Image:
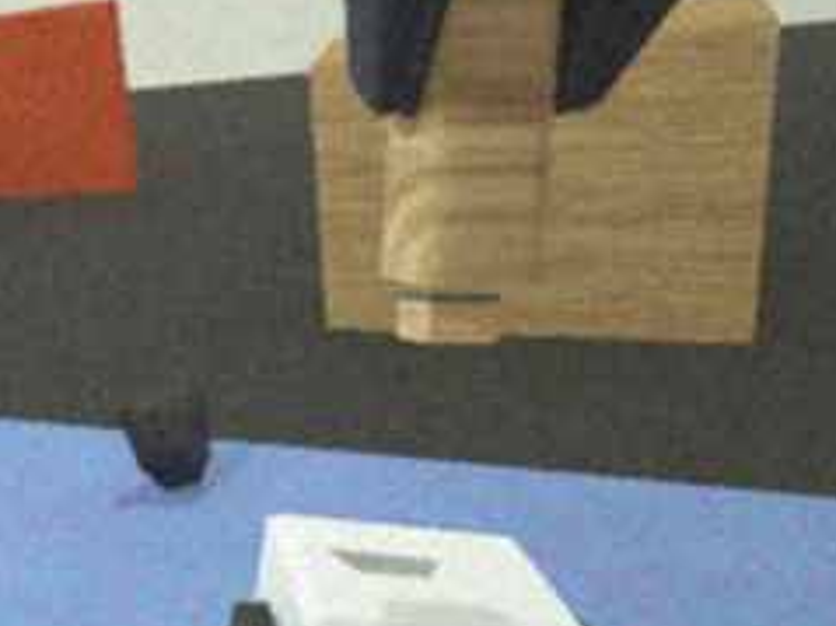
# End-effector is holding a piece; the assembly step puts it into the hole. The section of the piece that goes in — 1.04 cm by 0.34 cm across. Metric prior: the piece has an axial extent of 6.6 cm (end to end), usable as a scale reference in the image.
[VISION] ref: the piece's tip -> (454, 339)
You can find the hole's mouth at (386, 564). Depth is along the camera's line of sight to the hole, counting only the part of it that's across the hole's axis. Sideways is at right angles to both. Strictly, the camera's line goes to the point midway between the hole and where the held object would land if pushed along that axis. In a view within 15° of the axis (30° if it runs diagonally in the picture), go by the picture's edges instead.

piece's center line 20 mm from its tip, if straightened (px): (493, 151)
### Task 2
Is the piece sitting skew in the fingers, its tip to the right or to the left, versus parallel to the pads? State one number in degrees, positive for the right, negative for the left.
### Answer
0
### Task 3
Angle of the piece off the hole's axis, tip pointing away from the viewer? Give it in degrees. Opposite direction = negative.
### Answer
-8
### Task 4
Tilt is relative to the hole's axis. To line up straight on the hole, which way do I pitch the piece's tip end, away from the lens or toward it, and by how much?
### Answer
Away from the lens, 8°
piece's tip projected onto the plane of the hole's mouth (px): (409, 557)
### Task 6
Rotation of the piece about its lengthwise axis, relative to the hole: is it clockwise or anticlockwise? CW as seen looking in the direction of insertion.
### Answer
anticlockwise
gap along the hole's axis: 2.63 cm
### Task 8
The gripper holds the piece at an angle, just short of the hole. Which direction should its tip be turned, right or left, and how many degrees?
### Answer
Left, 7 degrees
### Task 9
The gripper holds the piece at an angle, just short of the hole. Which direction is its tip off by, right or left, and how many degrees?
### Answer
Right, 7 degrees
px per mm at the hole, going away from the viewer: 4.4
